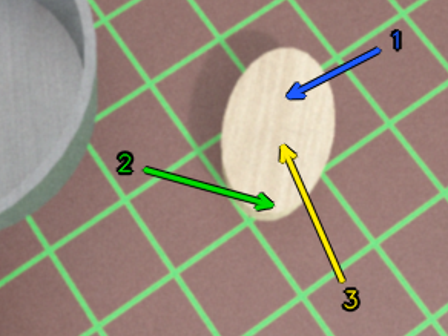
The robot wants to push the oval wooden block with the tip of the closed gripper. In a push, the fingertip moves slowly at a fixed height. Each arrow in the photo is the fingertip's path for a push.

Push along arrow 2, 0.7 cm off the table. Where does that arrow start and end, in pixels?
From (145, 169) to (270, 204)

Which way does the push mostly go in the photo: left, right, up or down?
right

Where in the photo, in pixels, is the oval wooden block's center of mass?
(276, 134)

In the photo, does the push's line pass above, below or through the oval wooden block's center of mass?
Below it

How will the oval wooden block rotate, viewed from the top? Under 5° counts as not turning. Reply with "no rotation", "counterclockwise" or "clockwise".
counterclockwise
